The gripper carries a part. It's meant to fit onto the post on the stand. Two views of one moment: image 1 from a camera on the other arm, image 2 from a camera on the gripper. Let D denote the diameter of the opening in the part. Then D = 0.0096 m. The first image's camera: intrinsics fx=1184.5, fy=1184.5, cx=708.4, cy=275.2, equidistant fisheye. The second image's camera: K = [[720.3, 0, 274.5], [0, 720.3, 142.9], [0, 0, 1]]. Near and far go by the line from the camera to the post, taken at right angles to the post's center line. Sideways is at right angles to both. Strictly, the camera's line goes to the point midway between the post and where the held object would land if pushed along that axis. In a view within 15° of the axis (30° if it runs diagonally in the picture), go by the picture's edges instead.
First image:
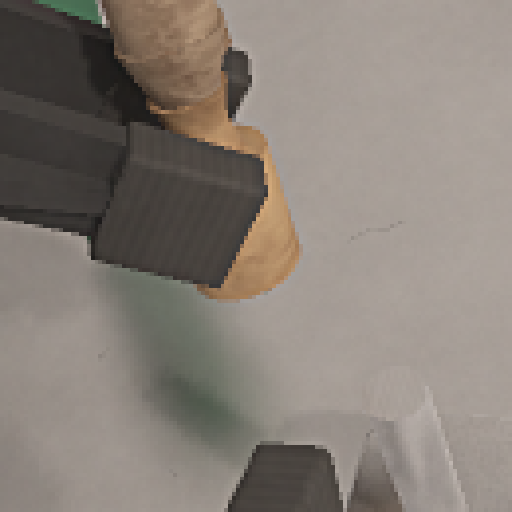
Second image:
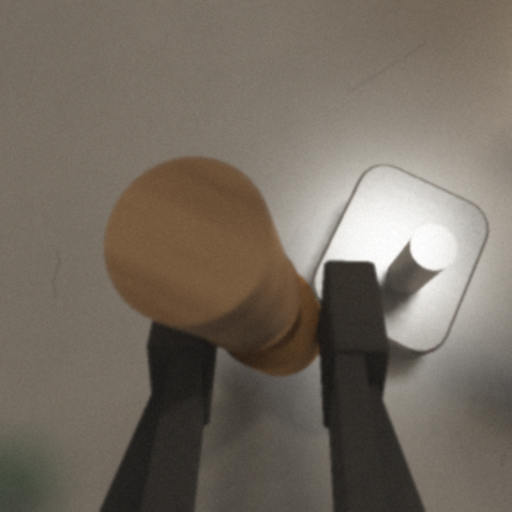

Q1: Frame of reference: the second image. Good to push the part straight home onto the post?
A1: No. Swing the part's upper end 8° right, pivoting on its leading end. Shift the part 31 mm right and 16 mm up in the image. Then guide it straight on.
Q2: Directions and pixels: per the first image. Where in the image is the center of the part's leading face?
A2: [247, 265]
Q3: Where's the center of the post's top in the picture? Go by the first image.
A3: [394, 392]
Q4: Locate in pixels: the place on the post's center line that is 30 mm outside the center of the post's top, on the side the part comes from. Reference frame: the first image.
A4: [343, 235]
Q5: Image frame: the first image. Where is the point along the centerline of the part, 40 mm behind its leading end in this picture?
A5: [168, 31]
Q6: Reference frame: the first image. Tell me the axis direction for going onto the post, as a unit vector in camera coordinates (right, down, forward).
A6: [0.01, 0.68, 0.73]
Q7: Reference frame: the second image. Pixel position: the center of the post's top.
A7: [433, 246]
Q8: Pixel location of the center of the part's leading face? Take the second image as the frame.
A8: [280, 328]
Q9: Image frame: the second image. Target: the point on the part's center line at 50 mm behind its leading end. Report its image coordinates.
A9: [231, 280]
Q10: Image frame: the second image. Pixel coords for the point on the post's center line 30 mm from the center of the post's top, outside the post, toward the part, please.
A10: [474, 205]
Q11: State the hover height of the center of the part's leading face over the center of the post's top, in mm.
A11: 2 mm
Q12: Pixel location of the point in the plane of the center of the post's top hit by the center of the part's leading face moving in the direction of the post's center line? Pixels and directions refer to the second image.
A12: [280, 330]
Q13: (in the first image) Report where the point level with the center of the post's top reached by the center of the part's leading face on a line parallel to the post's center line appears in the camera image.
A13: [251, 274]
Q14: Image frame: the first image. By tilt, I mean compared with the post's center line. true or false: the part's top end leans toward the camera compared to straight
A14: false
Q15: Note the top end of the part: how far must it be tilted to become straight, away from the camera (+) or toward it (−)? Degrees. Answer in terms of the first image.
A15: -8°
